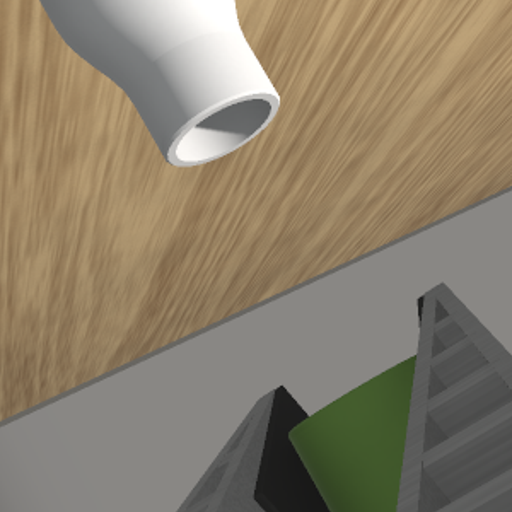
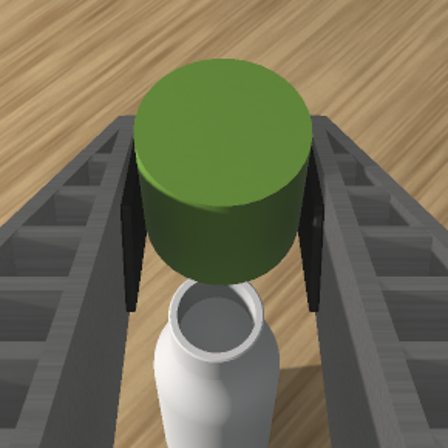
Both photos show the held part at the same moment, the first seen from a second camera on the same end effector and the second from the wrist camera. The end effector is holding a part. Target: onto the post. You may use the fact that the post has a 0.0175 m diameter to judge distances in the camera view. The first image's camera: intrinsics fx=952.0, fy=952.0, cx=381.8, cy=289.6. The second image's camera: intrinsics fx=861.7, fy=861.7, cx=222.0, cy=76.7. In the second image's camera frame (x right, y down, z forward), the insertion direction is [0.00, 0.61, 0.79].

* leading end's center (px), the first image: (363, 389)
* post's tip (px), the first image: (224, 131)
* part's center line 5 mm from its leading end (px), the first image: (383, 424)
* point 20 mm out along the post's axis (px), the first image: (297, 256)
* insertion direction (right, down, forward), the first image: [-0.51, -0.85, 0.14]
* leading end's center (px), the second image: (222, 214)
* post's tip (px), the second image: (216, 313)
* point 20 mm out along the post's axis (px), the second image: (216, 265)
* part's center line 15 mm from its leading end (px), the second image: (222, 158)
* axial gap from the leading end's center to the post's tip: 39.6 mm
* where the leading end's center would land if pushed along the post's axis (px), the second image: (221, 321)
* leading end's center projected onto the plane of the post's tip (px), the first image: (214, 133)
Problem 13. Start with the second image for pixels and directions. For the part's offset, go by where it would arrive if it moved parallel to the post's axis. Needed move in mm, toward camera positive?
-1.4 mm
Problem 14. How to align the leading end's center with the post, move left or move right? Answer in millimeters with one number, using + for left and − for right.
+1.0
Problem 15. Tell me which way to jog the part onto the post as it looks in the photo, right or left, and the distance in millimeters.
Left, 1.0 millimeters
